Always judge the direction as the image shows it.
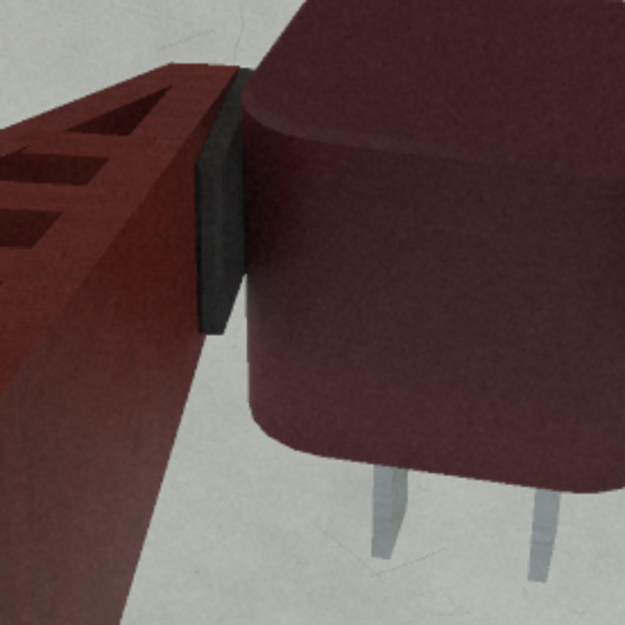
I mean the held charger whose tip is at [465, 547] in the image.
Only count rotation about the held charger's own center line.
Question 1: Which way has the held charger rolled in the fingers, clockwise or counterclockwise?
Clockwise
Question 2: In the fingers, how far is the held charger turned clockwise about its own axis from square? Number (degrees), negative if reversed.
8
